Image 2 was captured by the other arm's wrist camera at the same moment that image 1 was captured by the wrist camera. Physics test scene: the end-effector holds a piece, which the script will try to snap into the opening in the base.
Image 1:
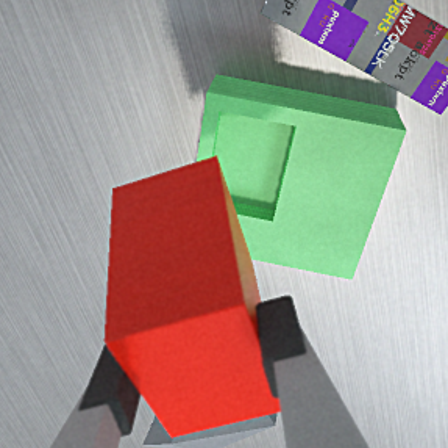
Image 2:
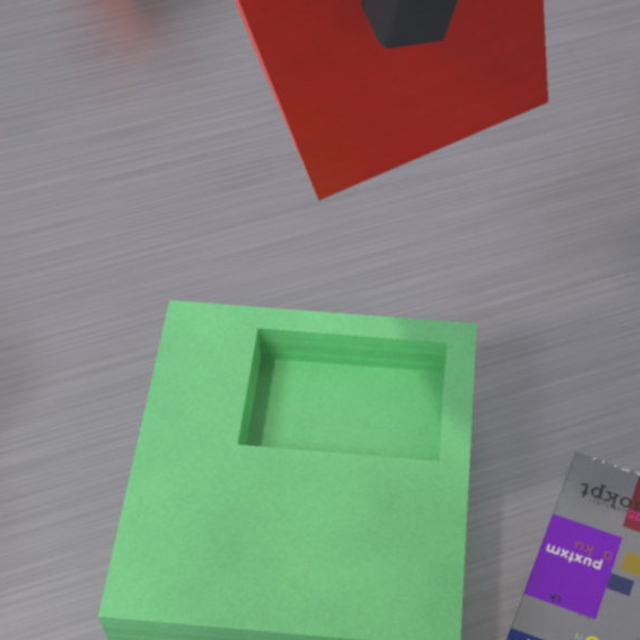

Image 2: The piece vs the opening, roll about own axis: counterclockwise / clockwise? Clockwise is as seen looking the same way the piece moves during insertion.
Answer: counterclockwise
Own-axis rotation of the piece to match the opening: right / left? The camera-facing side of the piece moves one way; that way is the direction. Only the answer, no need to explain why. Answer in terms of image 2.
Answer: left
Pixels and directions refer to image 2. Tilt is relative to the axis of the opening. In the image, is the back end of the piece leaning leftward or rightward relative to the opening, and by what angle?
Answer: Leftward, 10°
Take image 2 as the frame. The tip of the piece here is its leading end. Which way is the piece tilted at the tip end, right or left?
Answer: Right
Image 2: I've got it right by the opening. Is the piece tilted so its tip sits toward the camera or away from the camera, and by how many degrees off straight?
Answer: Tip away from the camera, 14°
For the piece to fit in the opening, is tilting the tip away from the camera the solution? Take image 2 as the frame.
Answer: No
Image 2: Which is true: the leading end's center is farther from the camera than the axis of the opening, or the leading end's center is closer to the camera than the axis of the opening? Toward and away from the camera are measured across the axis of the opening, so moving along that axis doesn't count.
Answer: farther
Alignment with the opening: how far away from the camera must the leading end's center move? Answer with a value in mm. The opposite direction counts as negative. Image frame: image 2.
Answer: -12.2
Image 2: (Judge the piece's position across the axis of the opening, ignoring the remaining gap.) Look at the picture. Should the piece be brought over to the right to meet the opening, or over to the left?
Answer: left
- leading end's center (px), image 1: [187, 228]
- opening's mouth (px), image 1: [247, 169]
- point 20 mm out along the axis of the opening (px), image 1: [242, 190]
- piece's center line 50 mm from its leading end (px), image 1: [202, 370]
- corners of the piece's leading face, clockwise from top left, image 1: [112, 187], [217, 154], [252, 262], [163, 287]
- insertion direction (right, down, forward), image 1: [0.15, -0.56, 0.81]
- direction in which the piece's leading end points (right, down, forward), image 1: [-0.08, -0.71, 0.70]
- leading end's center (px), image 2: [400, 84]
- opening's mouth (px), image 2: [345, 392]
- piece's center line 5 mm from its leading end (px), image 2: [396, 65]
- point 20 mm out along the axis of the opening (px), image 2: [344, 332]
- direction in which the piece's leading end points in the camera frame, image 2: [0.17, 0.33, 0.93]
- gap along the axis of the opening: 70.4 mm
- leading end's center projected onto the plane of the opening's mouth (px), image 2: [389, 345]
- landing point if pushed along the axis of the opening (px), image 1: [218, 143]
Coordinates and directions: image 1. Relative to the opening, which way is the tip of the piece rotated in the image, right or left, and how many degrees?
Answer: Left, 15 degrees
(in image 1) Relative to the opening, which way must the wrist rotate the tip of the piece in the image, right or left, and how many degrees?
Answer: Right, 15 degrees
